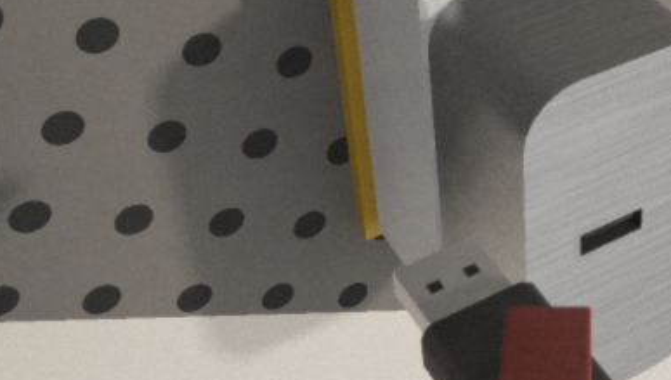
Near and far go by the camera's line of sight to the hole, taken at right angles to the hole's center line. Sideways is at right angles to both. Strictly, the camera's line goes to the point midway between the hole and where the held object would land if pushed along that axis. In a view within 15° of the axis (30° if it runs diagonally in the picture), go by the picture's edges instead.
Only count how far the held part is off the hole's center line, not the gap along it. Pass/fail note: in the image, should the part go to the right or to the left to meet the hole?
To the right

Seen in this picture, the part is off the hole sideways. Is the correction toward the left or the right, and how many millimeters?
Toward the right, 22.6 mm

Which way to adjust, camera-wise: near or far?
Far.

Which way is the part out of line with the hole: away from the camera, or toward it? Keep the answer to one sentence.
It is out of line toward the camera.
